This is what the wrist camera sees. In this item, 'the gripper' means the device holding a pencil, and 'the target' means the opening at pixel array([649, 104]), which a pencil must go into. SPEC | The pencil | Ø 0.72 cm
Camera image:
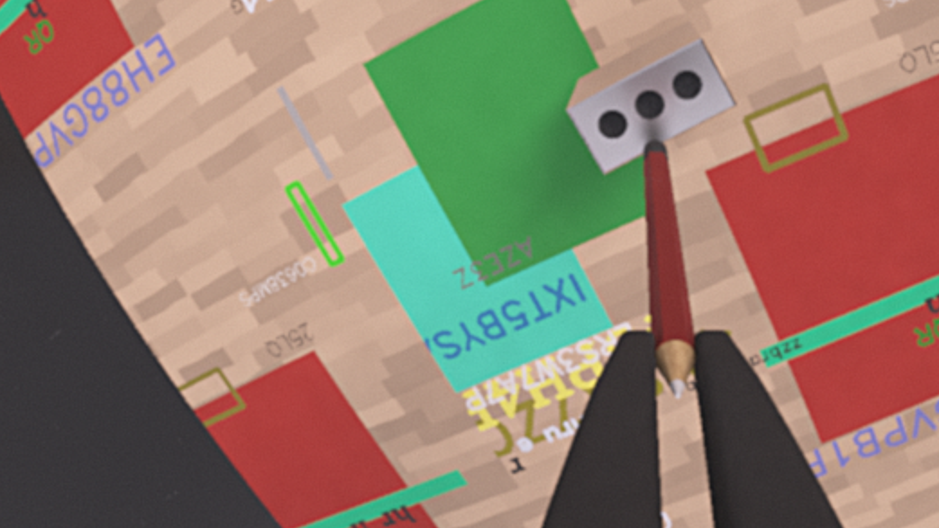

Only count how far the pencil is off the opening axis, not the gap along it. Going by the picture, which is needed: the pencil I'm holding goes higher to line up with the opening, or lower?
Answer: higher
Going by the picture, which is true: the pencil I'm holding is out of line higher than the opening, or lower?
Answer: lower
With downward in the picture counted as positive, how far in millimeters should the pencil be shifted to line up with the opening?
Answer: -12 mm
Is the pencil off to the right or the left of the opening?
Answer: It's off to the right.
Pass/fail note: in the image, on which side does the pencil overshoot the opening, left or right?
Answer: Right
